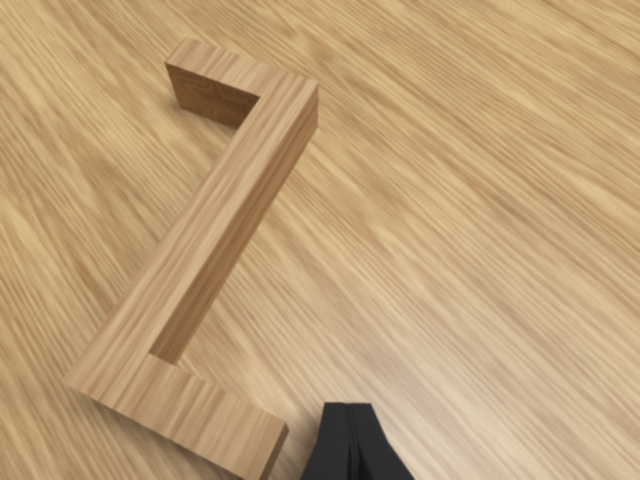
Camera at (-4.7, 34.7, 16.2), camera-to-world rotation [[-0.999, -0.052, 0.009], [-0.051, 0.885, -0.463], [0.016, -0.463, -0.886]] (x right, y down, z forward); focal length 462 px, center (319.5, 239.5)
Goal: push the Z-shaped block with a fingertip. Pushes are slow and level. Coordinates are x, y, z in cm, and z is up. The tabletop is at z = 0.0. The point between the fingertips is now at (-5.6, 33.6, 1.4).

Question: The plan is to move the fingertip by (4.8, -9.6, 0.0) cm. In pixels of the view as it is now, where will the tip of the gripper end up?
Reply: (230, 166)

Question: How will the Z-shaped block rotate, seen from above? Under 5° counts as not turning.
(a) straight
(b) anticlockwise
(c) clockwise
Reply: b
